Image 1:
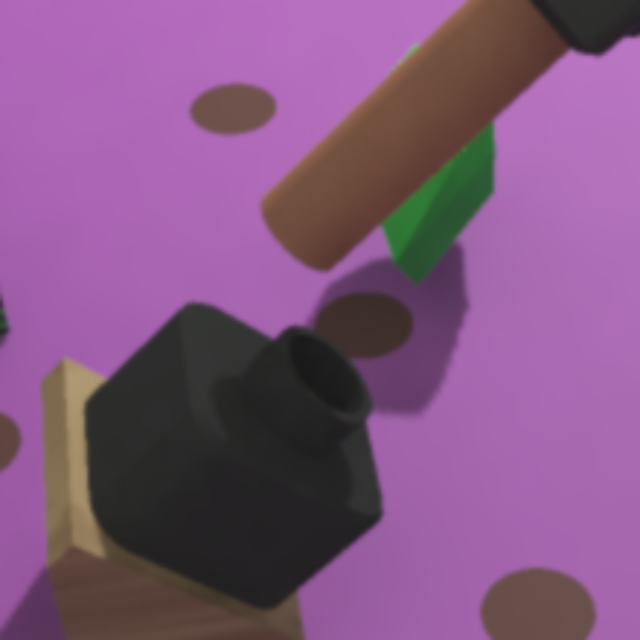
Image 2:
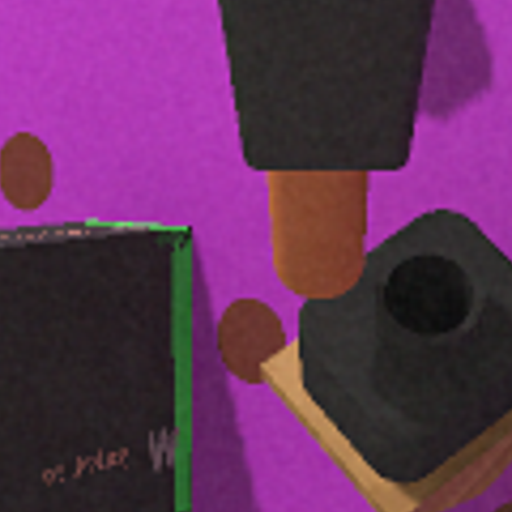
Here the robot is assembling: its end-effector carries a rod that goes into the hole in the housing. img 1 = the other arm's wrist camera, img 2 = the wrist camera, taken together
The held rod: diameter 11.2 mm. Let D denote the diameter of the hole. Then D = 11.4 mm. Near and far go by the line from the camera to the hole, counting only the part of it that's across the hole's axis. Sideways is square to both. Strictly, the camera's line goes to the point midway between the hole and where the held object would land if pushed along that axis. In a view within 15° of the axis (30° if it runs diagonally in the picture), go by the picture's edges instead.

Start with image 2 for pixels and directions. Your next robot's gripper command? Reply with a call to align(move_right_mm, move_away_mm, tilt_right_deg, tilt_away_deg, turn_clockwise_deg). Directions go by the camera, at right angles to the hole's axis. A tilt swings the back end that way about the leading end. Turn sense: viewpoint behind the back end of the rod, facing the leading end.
align(14.0, 0.0, 0, 0, 0)
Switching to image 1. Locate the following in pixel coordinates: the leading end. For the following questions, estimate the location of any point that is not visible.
(297, 233)
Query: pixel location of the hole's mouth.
(327, 373)
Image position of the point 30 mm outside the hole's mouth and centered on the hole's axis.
(512, 207)
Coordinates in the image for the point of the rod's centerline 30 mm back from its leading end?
(485, 56)
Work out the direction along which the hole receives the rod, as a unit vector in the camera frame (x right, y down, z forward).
[-0.70, 0.59, 0.39]
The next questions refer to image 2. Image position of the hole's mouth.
(429, 294)
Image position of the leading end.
(318, 258)
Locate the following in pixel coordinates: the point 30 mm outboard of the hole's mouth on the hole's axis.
(445, 175)
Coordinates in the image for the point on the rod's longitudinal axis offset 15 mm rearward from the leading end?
(318, 198)
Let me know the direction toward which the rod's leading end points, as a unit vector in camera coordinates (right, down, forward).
[0.00, 0.43, 0.90]
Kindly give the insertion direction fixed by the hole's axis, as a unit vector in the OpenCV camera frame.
[0.00, 0.43, 0.90]
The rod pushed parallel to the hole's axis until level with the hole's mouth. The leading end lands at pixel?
(319, 288)
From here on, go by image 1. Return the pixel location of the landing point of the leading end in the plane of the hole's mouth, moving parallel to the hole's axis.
(249, 279)
